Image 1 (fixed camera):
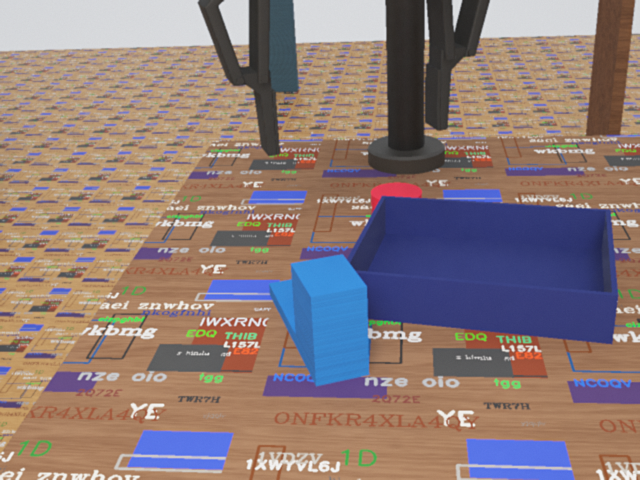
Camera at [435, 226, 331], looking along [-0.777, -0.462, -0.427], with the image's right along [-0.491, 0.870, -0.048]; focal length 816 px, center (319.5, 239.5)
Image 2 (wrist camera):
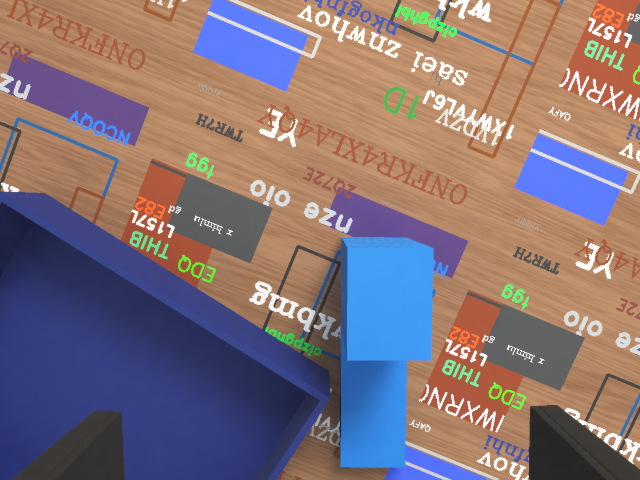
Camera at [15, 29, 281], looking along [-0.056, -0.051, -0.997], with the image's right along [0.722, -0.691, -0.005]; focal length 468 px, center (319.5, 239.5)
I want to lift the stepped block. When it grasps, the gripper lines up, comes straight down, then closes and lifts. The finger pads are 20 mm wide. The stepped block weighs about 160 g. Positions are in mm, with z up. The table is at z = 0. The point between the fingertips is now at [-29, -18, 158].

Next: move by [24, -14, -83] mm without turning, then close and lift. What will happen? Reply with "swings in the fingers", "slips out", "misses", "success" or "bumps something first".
misses

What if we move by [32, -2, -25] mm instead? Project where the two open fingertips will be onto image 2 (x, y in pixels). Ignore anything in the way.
[228, 345] and [570, 340]

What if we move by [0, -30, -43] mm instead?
[232, 443] and [531, 440]

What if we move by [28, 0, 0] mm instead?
[196, 377] and [606, 372]
